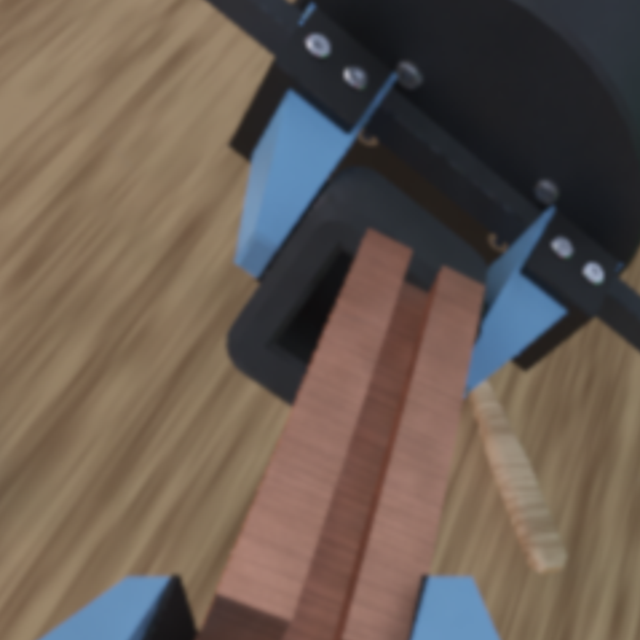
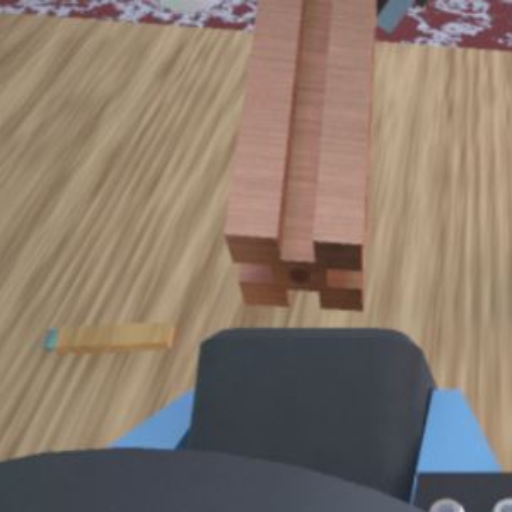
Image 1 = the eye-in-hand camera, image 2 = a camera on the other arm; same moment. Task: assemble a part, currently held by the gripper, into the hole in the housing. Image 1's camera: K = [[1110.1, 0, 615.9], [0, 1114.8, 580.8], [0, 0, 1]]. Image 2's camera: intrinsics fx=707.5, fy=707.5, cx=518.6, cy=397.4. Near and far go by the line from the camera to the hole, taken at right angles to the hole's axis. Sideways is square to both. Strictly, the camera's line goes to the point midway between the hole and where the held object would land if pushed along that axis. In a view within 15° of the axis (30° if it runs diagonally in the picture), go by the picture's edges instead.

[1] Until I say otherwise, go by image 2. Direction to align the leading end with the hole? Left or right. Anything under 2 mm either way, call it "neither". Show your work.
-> Leading end at (300,276), hole at (328,358)
Gap along the axis ≈ 10.0 mm
Pushed straight in, it lands at (295,334)
Its miss has a component of 34.7 px left
Scale that way ≈ 6.21 px/mm
Offset = 34.7 / 6.21 = 5.6 mm
Final answer: right
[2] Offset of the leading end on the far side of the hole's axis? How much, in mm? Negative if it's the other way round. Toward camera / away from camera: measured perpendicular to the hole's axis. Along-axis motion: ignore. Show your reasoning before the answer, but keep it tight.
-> Image 2: leading end at (300,276), hole at (328,358)
Image 1: leading end at (403,308), hole at (358,337)
Let g be the gap along the axis, d the offset away from image 2's camera, and s the offset to the right in image 2
s ≈ -5.6 mm
In image 2 it looks 12.9 mm out along the axis: 0.95 g - 0.3 d - 0.01 s = 12.9
In image 1 it looks -7.2 mm out along the axis: 0.35 g + 0.93 d + 0.05 s = -7.2
Solving: g = 10.0 mm, d = -11.2 mm
Final answer: -11.2
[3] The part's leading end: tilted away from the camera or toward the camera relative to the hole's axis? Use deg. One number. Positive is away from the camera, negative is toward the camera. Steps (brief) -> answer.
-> Leading end at (300,276)
50 mm back along its center line: (319,56)
If it were straight, that would be at (322,22)
The difference has a component of 30.9 px away from the camera
At about 3.84 px/mm, that's 30.9 / 3.84 = 8.0 mm
Its tail end leans asin(8.0 / 50) = 9° that way, so its leading end points toward the camera
Final answer: -9
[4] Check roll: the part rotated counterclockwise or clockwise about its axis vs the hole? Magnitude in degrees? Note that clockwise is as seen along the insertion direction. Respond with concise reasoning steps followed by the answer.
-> Across its leading end, its midline runs from (235,272) to (362,280)
Matched to the hole, that would run from (238,279) to (361,273)
So it's rolled about 11° counterclockwise
Final answer: counterclockwise, 11°
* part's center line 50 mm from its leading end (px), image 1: (349,482)
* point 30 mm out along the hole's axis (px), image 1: (333,402)
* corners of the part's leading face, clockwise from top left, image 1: (368,227), (484,286), (435,381), (324,330)
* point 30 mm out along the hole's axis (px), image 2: (339,205)
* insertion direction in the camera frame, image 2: [0.00, 0.97, -0.26]
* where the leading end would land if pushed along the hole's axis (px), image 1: (409,290)
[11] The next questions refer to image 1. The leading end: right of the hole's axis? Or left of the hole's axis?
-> right
